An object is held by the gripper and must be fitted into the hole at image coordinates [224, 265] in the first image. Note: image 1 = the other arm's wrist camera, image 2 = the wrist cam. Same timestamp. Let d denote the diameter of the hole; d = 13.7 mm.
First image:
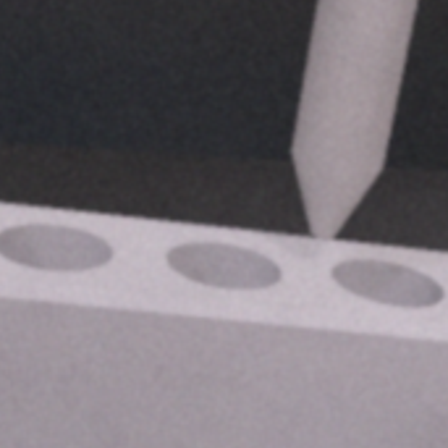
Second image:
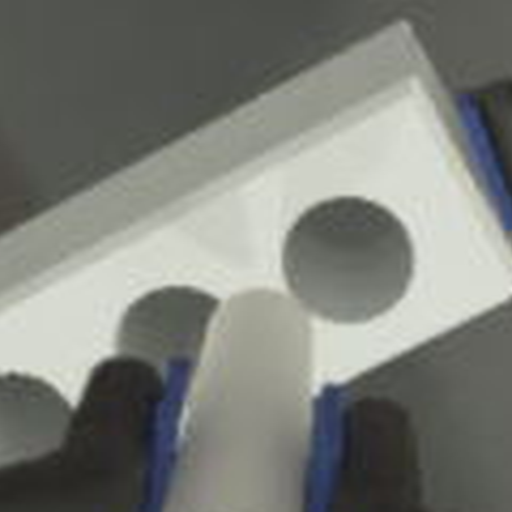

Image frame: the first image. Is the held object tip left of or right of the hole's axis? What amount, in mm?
11 mm right
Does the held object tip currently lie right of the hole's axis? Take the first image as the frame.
Yes
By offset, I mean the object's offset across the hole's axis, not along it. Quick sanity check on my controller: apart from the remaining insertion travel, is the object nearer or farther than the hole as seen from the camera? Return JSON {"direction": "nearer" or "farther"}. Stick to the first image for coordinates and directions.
{"direction": "farther"}
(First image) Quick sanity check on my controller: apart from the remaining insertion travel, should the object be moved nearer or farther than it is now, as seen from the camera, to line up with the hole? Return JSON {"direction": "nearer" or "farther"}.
{"direction": "nearer"}
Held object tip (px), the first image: (322, 234)
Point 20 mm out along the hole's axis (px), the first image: (252, 99)
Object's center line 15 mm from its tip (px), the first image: (346, 111)
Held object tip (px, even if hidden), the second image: (266, 308)
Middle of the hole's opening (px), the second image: (179, 348)
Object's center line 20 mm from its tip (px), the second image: (255, 379)
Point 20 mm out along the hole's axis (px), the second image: (159, 422)
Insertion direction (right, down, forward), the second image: [0.03, -0.27, 0.96]
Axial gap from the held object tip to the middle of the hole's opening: 5 mm
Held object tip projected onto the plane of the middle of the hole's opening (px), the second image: (268, 293)
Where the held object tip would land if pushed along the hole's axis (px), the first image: (315, 271)
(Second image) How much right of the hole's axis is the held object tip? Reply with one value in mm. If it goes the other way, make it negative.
8
